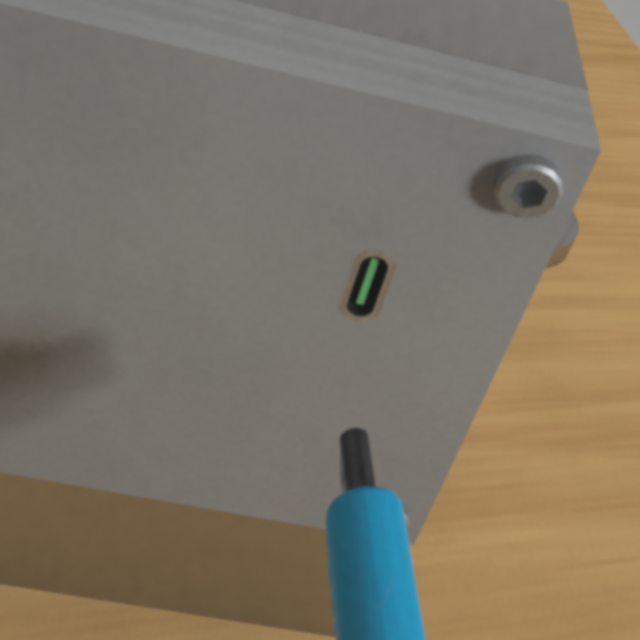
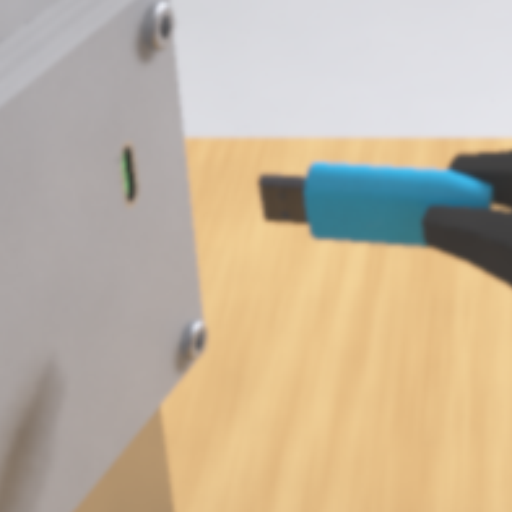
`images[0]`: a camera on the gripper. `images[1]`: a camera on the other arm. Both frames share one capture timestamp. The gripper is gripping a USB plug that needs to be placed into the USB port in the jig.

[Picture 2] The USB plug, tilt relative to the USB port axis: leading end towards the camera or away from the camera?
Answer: Towards
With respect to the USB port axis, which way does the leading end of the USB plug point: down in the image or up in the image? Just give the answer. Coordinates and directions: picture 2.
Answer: Down
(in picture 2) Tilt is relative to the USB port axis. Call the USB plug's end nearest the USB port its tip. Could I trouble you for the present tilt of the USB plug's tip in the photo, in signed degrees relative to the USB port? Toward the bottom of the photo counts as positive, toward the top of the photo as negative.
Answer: +6°
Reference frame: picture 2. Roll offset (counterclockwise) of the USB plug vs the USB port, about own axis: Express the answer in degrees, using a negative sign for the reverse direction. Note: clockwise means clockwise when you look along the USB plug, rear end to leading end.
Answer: 14
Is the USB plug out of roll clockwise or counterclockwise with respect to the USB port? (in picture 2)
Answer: Counterclockwise
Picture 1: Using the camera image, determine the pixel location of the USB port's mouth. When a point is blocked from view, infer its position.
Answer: [367, 287]
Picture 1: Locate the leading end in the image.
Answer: [353, 455]
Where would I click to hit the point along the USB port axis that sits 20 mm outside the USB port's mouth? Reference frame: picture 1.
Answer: [355, 443]
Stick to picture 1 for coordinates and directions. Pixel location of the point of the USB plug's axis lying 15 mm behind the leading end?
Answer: [376, 621]
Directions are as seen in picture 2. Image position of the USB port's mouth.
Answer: [129, 174]
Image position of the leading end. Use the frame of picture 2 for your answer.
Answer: [262, 197]
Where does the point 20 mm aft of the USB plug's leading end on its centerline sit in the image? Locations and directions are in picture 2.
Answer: [405, 207]
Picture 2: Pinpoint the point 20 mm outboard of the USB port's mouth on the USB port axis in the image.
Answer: [253, 196]
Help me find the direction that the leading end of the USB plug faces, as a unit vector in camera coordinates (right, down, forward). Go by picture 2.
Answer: [-0.95, -0.11, 0.28]
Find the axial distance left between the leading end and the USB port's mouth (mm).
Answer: 21.3 mm
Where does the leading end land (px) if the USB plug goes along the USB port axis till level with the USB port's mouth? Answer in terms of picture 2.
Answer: [128, 174]
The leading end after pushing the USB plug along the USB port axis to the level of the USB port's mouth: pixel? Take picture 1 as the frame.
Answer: [366, 286]
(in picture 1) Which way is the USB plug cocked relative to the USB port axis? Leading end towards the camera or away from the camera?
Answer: Towards
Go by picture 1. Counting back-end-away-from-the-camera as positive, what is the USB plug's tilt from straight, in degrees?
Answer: 2 degrees
